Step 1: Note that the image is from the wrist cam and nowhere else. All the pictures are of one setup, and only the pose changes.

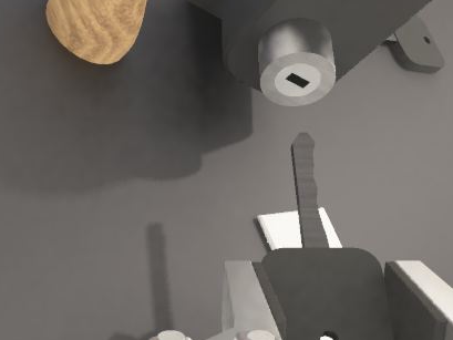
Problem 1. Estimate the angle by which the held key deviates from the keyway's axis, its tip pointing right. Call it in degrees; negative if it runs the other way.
-2
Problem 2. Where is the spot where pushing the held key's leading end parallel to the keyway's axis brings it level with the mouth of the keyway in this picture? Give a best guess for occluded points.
(297, 80)
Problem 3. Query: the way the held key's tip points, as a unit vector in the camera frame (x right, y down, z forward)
[-0.01, -0.90, 0.45]

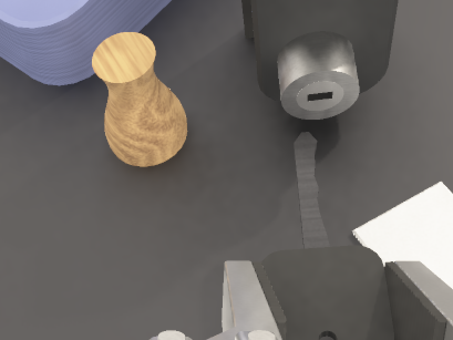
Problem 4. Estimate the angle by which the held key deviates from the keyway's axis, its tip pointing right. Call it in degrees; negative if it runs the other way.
1
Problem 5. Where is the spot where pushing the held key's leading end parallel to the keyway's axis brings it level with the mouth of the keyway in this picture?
(300, 98)
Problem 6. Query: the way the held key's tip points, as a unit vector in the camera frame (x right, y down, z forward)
[0.01, -0.90, 0.44]

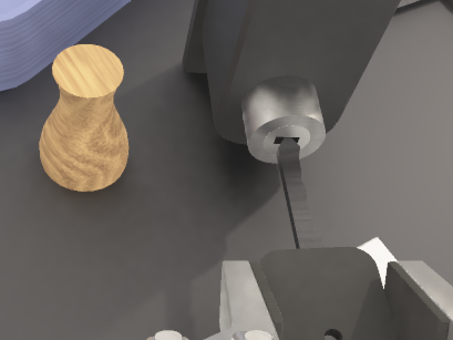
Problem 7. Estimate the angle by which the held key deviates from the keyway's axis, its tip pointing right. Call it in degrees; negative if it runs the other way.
-1
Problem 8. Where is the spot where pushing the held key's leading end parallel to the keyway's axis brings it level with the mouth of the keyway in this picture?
(286, 140)
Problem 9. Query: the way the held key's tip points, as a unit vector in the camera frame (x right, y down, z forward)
[-0.08, -0.87, 0.49]

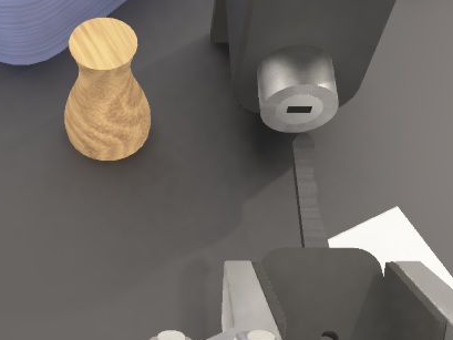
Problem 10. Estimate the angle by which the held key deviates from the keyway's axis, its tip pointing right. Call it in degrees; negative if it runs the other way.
0
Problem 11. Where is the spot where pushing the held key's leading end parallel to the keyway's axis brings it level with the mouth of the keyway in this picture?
(299, 109)
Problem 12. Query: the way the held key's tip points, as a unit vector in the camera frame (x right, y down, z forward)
[-0.01, -0.90, 0.45]

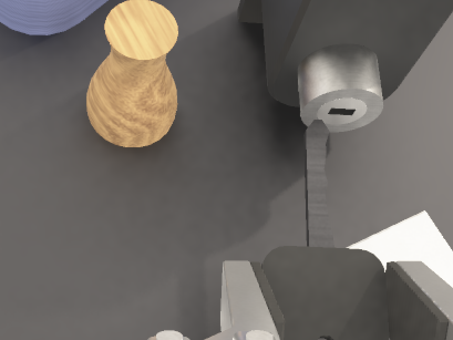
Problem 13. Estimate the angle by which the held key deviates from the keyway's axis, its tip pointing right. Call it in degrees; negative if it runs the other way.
3
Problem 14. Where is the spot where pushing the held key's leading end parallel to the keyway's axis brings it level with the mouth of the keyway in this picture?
(315, 109)
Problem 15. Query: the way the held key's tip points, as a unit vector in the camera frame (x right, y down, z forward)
[0.04, -0.95, 0.30]

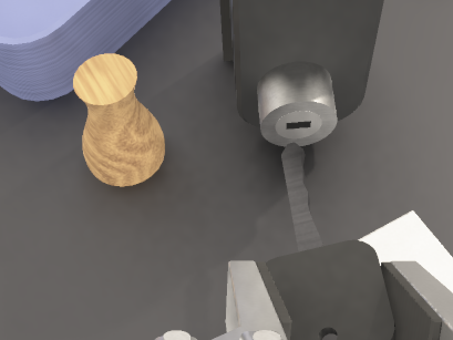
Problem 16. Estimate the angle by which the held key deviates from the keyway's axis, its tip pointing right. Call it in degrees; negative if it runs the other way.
-3
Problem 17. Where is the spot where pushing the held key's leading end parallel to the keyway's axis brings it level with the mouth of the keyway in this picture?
(289, 124)
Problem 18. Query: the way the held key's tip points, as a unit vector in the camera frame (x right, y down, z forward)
[-0.04, -0.84, 0.54]

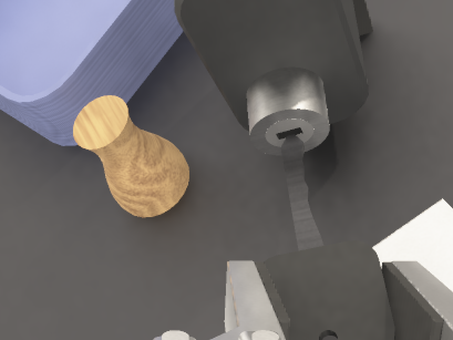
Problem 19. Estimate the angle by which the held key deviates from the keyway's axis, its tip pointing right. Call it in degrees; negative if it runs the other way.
-3
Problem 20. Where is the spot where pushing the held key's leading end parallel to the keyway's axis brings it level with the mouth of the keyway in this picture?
(291, 137)
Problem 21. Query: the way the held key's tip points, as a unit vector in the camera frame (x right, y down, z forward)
[-0.06, -0.88, 0.47]

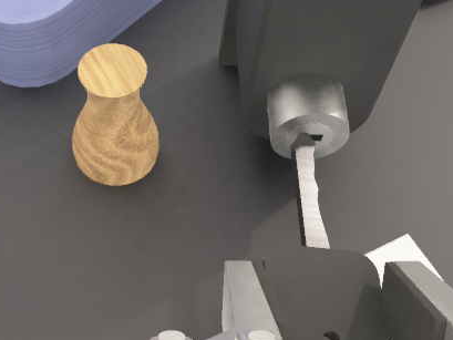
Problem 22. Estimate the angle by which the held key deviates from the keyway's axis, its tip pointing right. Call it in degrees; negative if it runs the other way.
0
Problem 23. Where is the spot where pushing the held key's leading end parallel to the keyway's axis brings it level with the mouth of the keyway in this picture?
(302, 133)
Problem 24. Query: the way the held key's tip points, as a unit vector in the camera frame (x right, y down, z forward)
[-0.01, -0.90, 0.45]
